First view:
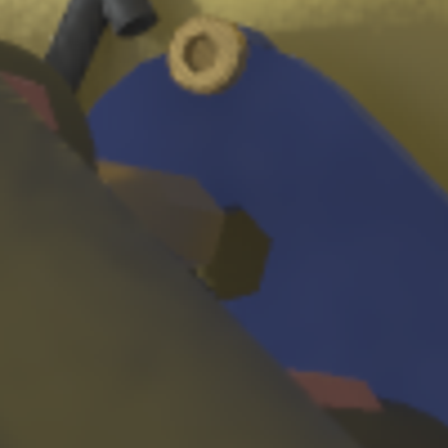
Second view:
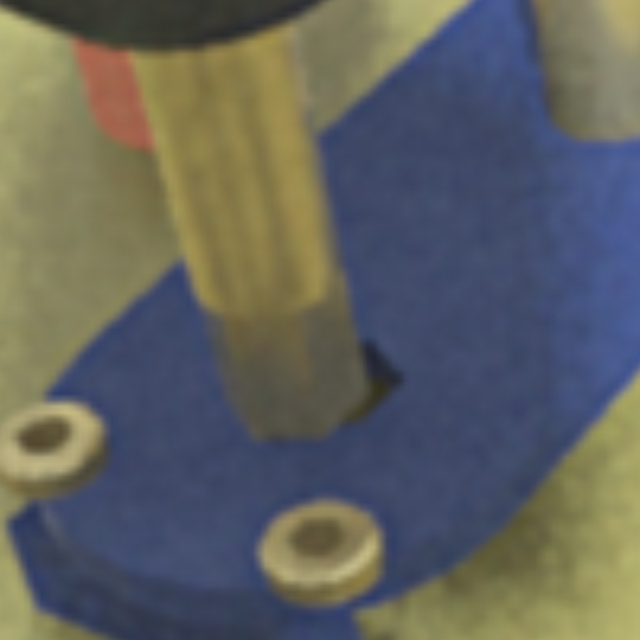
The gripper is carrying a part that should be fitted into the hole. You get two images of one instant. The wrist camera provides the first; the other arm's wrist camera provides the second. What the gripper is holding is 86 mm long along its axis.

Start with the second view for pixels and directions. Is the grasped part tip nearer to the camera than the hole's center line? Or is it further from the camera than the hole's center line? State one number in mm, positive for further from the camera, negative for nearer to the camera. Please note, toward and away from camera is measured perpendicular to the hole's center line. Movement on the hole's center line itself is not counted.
-3.1
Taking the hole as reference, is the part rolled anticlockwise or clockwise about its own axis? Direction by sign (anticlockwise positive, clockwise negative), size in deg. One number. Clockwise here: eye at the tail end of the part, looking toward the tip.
-1
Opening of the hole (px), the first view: (224,254)
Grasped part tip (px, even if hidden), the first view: (183,227)
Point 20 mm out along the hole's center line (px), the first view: (99,234)
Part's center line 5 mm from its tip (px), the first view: (153,222)
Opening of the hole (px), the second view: (331,383)
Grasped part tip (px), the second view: (299,404)
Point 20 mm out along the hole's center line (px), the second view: (269,107)
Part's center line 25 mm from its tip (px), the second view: (214,45)
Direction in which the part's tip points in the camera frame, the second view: [0.05, 0.68, 0.73]
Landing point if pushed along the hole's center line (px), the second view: (303,421)
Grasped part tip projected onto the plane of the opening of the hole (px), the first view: (191,228)
